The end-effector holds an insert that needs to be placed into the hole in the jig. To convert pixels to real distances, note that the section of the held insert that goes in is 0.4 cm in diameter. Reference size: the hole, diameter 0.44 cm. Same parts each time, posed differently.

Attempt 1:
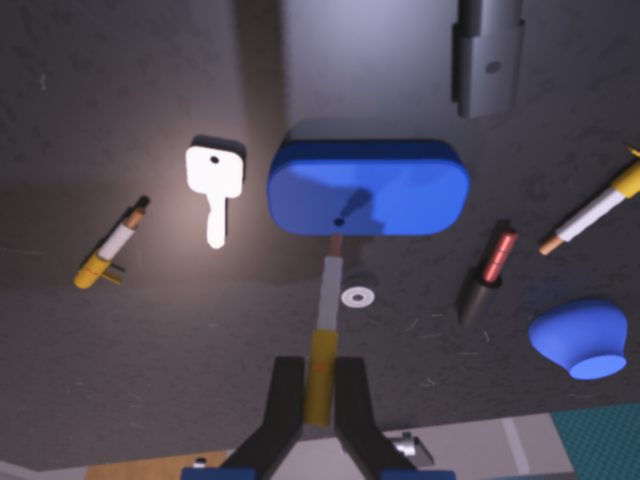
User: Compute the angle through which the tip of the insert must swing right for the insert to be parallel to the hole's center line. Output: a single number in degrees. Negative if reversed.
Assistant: -7

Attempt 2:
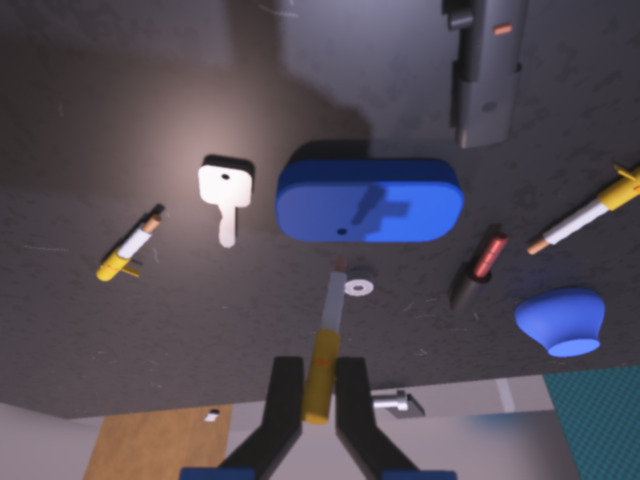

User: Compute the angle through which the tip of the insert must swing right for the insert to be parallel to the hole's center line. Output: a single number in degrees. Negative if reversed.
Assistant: -8

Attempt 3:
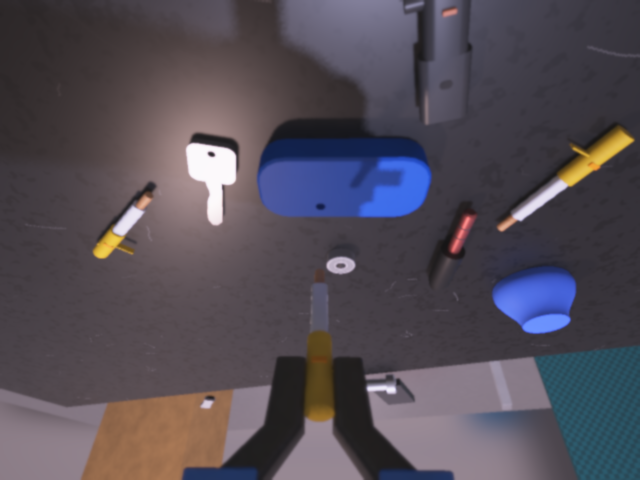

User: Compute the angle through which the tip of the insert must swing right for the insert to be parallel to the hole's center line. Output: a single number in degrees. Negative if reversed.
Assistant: 0

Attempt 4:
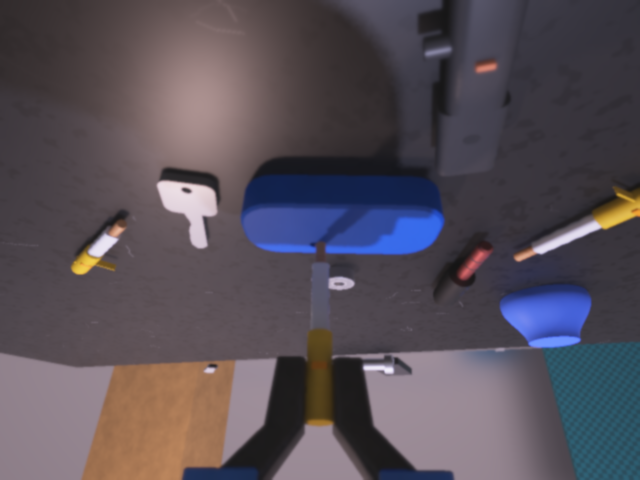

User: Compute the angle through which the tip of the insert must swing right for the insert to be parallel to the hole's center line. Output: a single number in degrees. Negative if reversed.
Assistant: 1

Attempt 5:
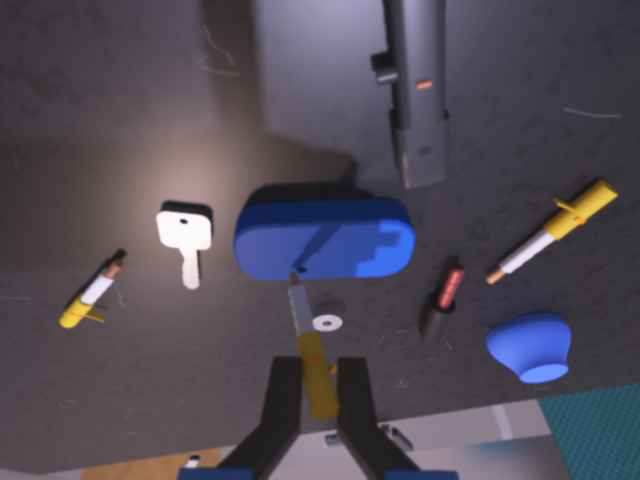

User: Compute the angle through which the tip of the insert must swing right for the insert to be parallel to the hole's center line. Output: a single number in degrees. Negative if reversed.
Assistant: 9
